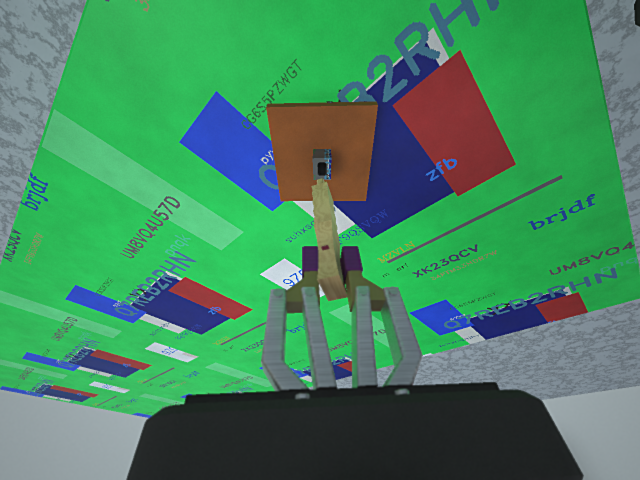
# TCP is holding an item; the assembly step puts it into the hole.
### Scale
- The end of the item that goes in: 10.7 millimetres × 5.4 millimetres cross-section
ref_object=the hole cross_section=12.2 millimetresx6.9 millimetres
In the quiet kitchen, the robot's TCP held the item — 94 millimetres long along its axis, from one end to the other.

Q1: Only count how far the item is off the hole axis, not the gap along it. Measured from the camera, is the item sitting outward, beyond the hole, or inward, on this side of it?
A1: Inward
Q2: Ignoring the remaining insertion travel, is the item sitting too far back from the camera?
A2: No.
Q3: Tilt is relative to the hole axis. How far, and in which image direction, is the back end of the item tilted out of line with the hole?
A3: 5° to the right
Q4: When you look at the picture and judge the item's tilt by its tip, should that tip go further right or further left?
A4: The tip should go further right.
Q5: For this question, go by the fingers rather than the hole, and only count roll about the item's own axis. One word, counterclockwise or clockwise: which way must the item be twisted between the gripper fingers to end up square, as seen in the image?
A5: clockwise
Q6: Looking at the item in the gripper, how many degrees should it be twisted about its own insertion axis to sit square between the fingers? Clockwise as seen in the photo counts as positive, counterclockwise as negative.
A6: 20°
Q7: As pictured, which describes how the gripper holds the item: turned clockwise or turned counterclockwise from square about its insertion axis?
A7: It's held turned counterclockwise from square.
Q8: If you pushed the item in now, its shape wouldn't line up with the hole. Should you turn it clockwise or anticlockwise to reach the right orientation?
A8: Turn it clockwise.
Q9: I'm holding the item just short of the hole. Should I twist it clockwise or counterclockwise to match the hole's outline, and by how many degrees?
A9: Clockwise, 15 degrees.
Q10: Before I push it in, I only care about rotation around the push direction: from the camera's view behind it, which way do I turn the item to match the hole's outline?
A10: Clockwise
